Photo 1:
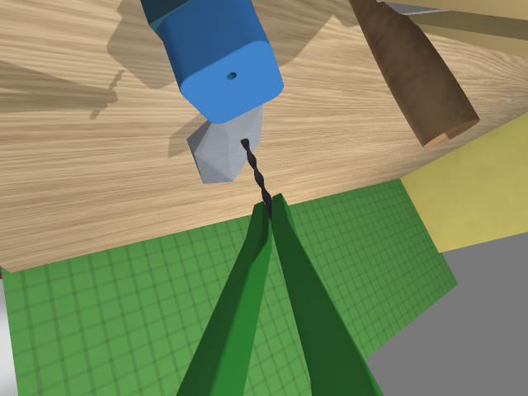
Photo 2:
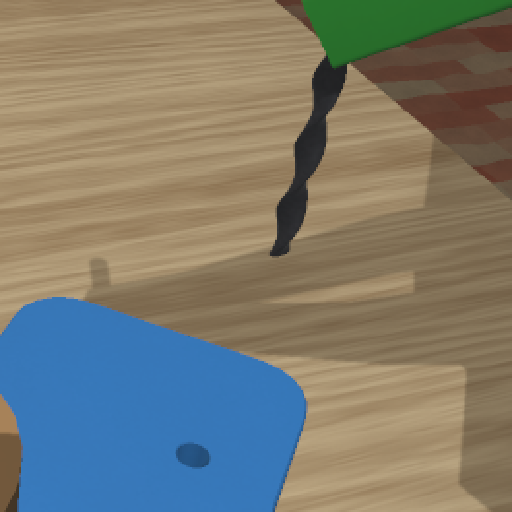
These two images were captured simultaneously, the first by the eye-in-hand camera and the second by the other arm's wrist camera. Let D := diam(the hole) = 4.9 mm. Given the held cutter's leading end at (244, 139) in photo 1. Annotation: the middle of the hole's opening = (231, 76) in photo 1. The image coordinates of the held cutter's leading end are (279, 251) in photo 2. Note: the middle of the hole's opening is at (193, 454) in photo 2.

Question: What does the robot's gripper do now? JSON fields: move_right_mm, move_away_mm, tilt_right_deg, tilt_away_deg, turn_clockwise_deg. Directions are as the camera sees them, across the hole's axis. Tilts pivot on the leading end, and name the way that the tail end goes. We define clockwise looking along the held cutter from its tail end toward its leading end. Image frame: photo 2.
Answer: {"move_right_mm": -4.1, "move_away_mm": -4.7, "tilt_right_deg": 0, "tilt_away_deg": 0, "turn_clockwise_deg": 0}
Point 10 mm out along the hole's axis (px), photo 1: (238, 93)
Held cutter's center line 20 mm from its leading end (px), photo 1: (259, 178)
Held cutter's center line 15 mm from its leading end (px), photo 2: (307, 153)
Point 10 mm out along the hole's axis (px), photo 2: (206, 405)
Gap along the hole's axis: 35.3 mm
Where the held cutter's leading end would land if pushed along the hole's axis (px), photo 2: (227, 440)
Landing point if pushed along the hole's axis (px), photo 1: (219, 77)
